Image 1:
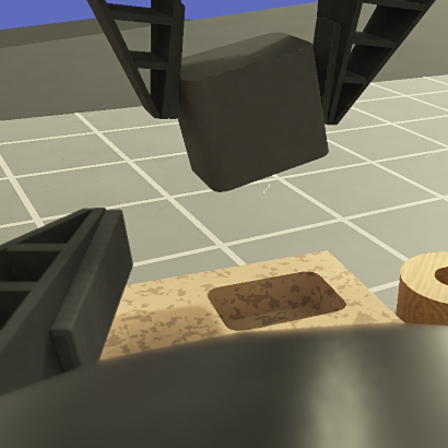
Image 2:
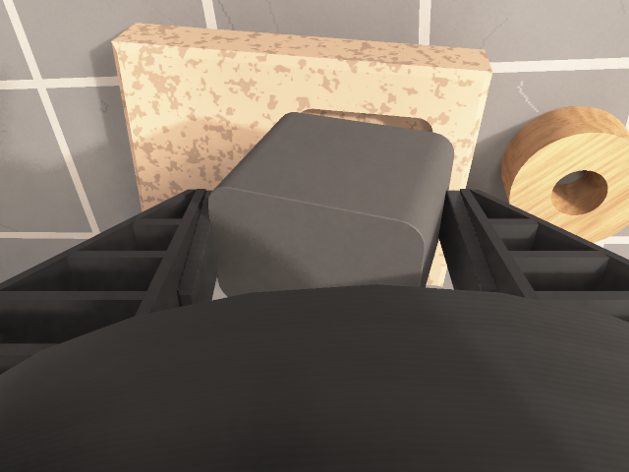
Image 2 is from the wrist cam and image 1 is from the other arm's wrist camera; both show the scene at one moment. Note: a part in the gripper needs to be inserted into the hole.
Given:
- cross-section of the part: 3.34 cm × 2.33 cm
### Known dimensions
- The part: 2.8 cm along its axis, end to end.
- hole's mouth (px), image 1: (276, 298)
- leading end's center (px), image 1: (259, 160)
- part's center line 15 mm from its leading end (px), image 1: (247, 106)
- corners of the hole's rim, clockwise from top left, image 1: (202, 289), (314, 269), (352, 308), (230, 334)
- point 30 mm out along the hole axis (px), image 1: (277, 196)
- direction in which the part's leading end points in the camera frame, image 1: [0.15, 0.83, 0.53]
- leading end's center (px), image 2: (360, 178)
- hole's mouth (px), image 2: (360, 157)
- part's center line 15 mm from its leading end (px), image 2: (336, 220)
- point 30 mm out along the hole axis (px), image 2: (352, 224)
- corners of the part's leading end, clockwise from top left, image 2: (277, 108), (457, 135), (439, 244), (281, 212)
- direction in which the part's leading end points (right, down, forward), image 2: [0.33, -0.56, 0.76]
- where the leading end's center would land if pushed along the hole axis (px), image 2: (368, 104)
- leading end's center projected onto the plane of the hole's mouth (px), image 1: (259, 275)

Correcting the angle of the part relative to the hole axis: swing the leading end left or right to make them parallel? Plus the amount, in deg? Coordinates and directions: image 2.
12° left

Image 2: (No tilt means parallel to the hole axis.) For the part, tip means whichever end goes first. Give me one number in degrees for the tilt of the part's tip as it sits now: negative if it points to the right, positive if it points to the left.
-12°

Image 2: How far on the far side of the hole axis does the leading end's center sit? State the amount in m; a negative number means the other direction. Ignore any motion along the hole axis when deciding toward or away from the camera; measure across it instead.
-0.0145

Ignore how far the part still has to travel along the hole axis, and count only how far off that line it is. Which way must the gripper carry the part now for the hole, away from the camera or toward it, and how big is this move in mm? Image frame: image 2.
Away from the camera, 14.5 mm.

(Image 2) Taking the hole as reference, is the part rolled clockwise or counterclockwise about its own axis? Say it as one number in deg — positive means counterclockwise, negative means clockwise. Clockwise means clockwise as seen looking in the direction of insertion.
2

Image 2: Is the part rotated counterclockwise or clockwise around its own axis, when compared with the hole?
counterclockwise

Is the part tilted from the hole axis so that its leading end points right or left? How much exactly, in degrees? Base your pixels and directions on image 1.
11° right

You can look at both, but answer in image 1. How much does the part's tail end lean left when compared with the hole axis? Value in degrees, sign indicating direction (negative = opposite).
11

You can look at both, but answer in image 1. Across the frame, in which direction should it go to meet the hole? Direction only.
right

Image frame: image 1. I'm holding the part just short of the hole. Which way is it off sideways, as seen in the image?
Left.
